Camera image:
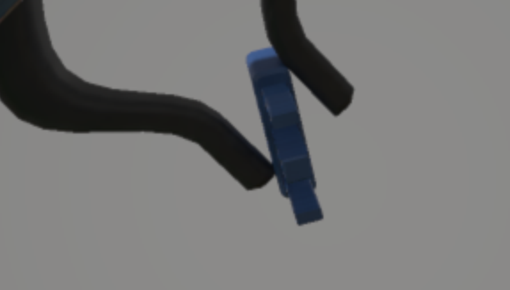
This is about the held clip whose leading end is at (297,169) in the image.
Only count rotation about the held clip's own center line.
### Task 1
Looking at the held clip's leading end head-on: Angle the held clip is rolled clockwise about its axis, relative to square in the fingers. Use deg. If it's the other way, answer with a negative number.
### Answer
30

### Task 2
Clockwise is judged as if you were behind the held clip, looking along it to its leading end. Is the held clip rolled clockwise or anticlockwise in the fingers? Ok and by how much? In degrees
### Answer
anticlockwise, 30°

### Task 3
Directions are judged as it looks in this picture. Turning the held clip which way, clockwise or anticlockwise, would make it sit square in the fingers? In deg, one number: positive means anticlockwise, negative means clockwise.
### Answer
30

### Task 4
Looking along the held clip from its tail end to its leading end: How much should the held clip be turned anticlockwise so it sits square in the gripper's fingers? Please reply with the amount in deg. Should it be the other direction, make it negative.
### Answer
-30
